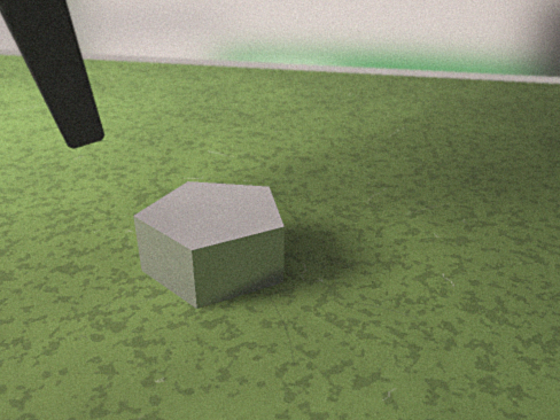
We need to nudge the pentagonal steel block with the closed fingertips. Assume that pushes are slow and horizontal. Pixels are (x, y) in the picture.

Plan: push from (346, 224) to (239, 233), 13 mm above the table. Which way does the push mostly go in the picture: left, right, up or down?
left

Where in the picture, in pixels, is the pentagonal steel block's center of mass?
(215, 237)

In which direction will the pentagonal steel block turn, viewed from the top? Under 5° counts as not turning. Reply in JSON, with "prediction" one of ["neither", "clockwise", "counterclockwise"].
{"prediction": "neither"}
